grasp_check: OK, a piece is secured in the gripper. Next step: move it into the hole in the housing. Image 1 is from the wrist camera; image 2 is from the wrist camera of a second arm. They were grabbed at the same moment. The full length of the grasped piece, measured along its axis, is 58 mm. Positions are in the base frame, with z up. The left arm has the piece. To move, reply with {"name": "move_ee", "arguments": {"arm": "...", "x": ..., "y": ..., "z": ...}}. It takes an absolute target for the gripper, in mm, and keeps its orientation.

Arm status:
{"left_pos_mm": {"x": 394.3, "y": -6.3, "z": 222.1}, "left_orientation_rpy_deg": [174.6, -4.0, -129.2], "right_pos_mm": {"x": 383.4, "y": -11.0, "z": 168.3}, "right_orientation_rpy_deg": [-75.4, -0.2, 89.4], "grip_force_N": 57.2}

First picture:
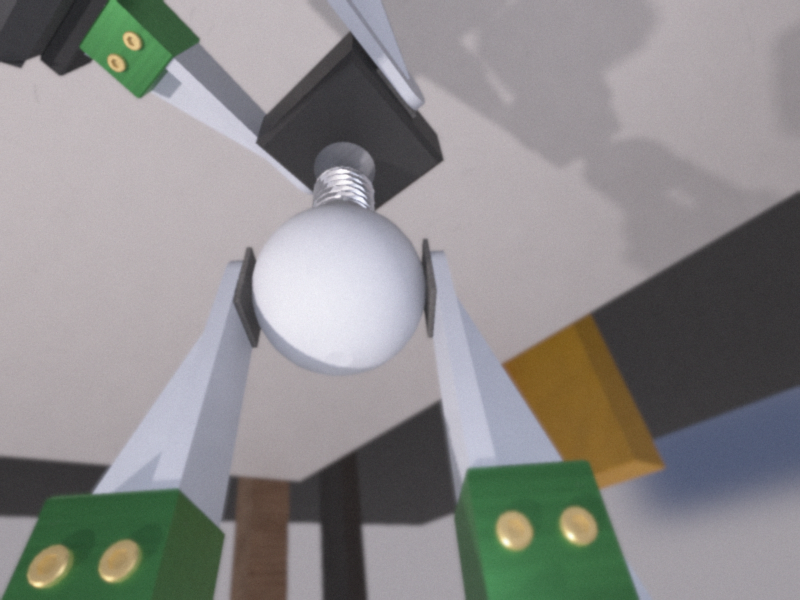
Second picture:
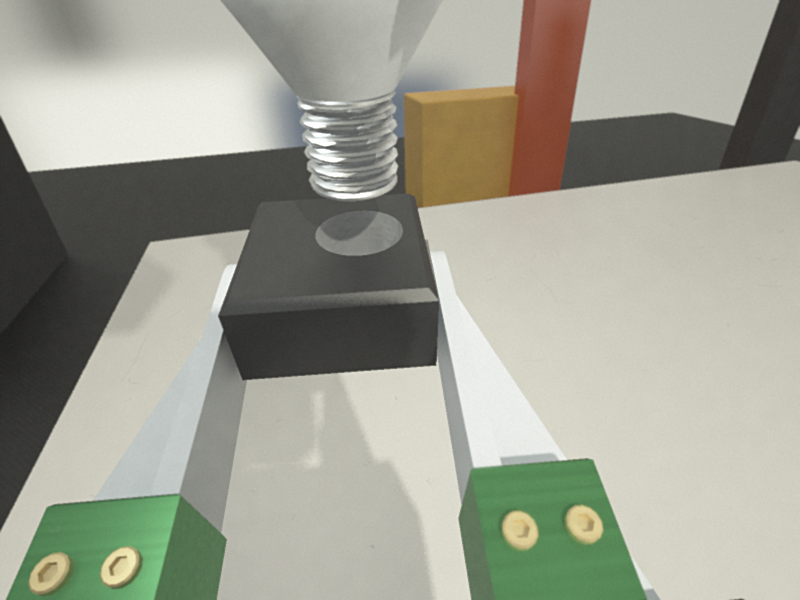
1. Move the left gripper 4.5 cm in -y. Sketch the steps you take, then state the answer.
Now at {"x": 394.3, "y": -6.3, "z": 222.1}
Move by {"x": 0.0, "y": -45.0, "z": 0.0}
x: 394.3 + 0.0 = 394.3
y: -6.3 - 45.0 = -51.3
z: 222.1 + 0.0 = 222.1
Answer: {"name": "move_ee", "arguments": {"arm": "left", "x": 394.3, "y": -51.3, "z": 222.1}}
